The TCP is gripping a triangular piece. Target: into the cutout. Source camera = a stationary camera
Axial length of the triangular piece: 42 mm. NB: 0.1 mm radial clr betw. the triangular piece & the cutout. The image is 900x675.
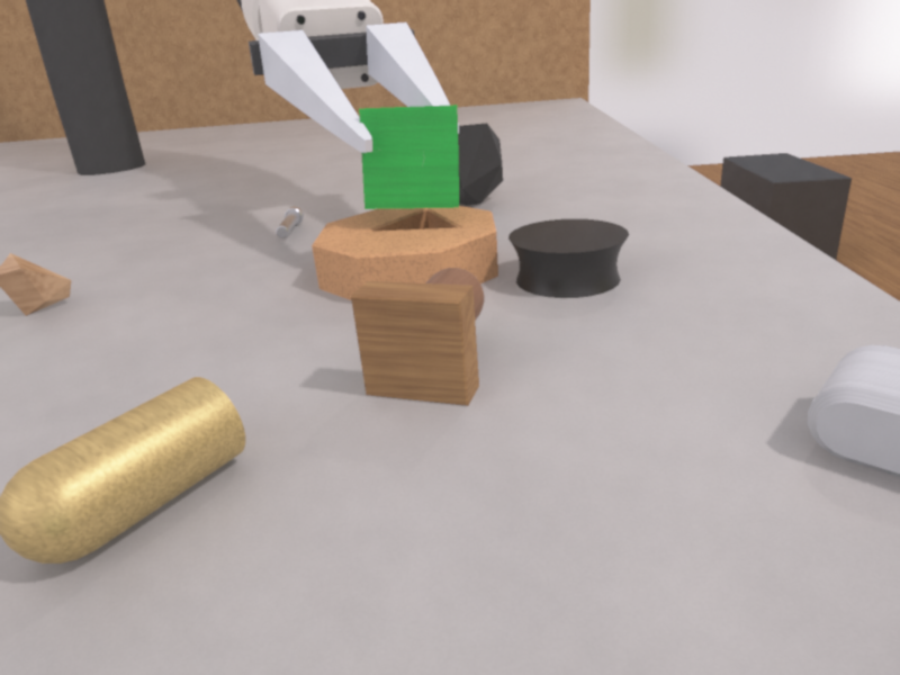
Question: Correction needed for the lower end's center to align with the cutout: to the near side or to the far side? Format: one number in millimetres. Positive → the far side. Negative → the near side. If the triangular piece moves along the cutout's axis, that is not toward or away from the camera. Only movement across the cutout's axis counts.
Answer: 0
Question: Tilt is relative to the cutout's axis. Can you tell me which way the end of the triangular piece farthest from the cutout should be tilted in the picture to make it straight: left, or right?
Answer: Left
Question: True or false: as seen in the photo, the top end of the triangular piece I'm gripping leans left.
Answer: False
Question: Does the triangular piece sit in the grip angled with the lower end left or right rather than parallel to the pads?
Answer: Left
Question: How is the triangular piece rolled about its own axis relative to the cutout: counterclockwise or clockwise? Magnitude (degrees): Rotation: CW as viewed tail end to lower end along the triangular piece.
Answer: 0°
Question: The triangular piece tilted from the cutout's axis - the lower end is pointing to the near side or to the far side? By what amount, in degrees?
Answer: 10° to the near side
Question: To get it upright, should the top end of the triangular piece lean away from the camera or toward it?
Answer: toward
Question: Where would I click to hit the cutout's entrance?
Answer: x=418, y=221
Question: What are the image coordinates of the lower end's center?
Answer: x=416, y=206
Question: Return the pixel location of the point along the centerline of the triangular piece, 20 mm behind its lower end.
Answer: x=415, y=161
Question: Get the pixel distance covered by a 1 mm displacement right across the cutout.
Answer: 2.2
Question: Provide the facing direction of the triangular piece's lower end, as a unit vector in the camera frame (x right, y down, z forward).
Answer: [0.02, 0.97, 0.26]
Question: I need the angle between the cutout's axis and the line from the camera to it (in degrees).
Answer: 76
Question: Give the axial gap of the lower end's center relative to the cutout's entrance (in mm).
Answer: 7
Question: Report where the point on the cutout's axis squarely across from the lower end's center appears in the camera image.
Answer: x=416, y=206
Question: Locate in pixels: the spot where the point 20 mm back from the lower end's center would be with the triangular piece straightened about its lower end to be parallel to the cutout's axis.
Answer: x=412, y=161
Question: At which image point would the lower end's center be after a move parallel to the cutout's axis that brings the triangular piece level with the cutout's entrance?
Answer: x=418, y=221
